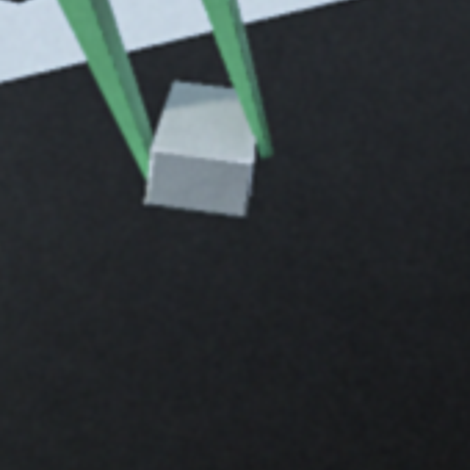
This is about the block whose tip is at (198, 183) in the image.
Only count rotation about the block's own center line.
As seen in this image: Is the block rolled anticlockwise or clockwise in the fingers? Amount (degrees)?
Clockwise, 29.0 degrees
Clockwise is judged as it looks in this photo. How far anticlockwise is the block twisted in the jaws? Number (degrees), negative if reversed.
-29.0
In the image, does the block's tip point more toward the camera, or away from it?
Toward
